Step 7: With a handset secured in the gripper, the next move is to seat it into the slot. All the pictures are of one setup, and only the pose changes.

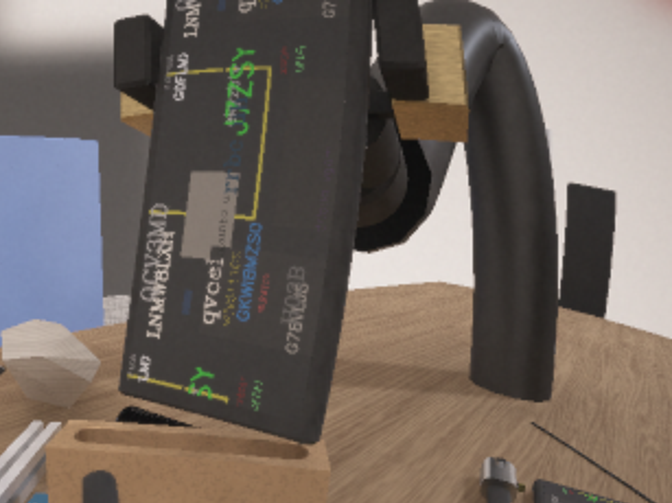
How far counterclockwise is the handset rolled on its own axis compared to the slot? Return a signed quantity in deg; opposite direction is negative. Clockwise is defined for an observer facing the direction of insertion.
-25
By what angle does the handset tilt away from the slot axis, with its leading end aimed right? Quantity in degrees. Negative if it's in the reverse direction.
-7
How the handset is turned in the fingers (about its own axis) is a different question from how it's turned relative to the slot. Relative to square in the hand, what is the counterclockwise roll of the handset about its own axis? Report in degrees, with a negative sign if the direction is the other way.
-8
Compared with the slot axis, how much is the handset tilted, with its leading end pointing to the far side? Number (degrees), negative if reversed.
-9
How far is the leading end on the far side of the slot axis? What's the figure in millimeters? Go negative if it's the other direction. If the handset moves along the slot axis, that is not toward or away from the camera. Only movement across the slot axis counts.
-0.3
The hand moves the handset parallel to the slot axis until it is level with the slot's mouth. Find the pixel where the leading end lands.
[210, 443]

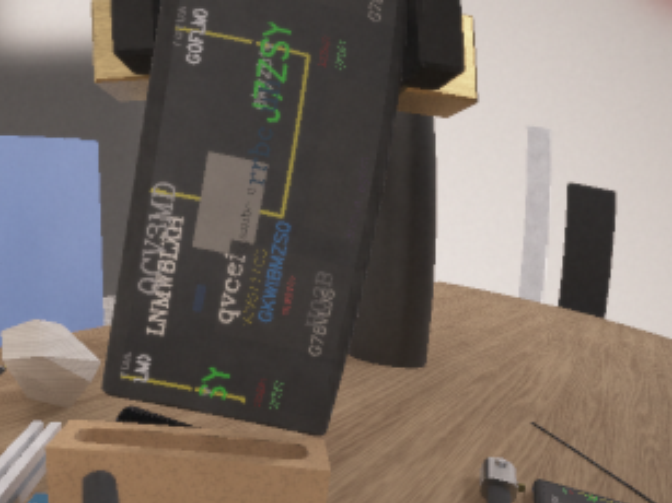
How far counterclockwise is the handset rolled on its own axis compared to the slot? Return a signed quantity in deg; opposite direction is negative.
9
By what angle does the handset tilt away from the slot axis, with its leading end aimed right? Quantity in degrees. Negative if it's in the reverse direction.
-10
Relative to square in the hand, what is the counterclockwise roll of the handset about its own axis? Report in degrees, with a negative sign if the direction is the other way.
10
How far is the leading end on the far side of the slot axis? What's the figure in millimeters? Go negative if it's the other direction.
-3.5
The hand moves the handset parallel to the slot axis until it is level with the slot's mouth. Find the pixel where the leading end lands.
[213, 447]

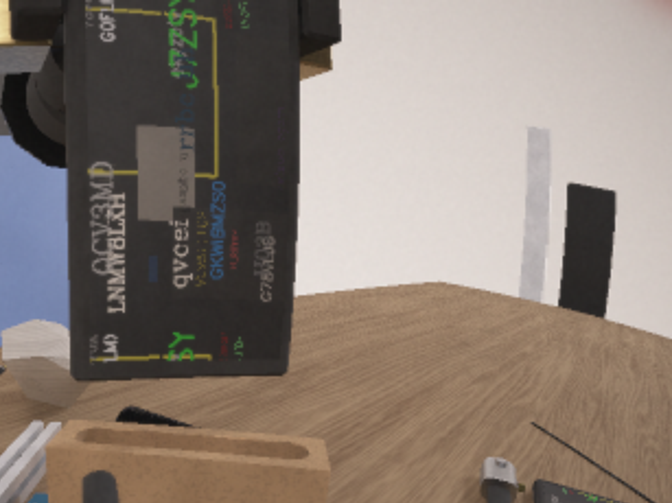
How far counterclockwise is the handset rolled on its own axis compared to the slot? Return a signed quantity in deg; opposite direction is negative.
25
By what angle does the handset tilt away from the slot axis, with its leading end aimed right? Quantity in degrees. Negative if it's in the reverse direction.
-1
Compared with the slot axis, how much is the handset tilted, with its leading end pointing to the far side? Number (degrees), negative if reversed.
0
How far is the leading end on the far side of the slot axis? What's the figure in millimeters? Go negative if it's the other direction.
3.2
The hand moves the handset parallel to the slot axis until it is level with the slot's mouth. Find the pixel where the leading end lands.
[182, 437]

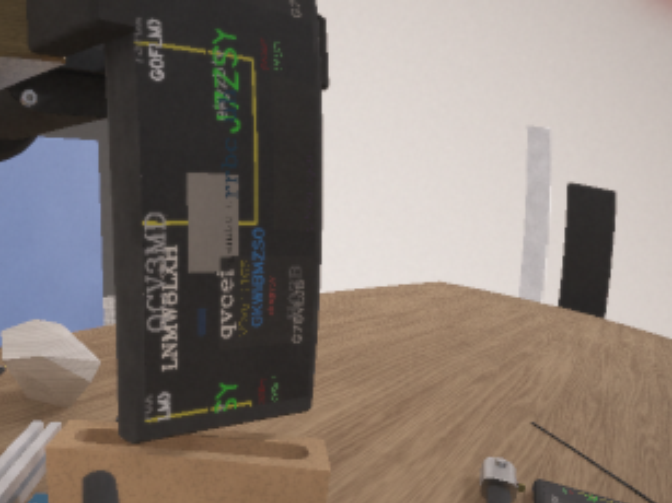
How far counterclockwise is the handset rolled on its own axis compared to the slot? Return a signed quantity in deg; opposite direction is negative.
39
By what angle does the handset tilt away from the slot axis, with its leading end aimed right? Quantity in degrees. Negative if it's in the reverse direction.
0
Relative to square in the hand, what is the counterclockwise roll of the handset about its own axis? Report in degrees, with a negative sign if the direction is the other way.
-13
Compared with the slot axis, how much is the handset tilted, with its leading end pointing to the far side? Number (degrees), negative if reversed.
1
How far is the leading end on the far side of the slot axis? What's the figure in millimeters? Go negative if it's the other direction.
-0.1
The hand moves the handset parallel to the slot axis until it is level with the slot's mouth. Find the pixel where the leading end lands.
[221, 443]

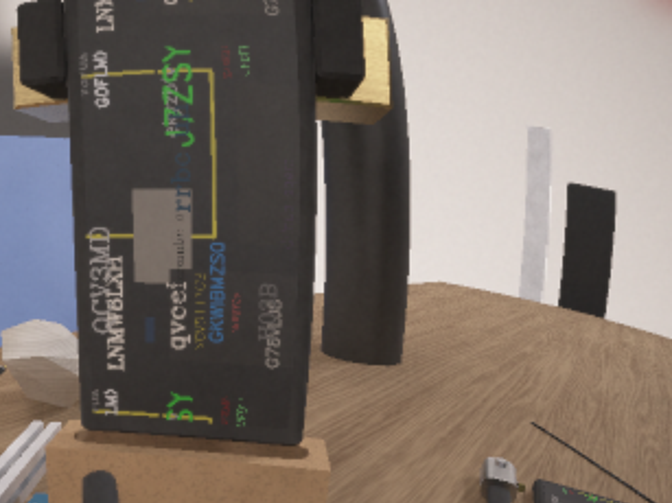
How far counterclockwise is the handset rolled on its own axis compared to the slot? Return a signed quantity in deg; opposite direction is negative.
0
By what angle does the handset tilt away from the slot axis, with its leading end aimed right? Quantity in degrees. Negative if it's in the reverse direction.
0
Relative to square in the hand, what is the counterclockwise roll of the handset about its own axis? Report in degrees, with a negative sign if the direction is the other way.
0
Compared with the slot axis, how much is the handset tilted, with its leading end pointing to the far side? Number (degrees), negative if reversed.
0
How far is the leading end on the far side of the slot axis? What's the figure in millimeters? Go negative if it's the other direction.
0.0
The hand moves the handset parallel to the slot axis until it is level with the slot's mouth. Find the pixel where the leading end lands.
[190, 441]
